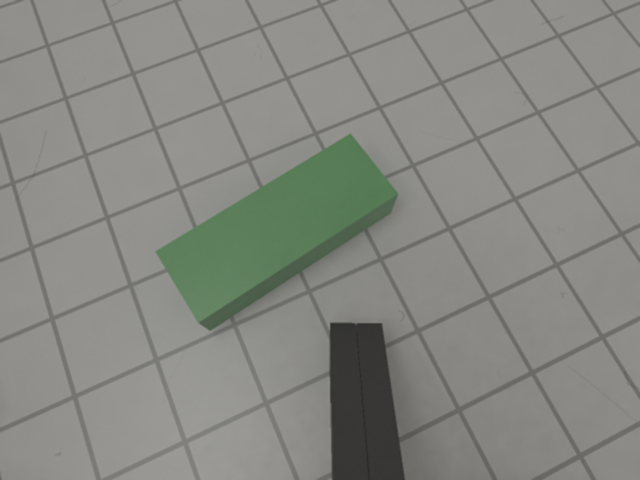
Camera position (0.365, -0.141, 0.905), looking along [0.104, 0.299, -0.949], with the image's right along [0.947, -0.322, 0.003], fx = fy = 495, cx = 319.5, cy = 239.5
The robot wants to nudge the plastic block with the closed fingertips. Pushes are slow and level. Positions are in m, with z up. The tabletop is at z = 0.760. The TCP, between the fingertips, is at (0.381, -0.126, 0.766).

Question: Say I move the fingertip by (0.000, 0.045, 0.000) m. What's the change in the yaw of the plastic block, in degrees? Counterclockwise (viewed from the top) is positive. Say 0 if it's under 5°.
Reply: 36
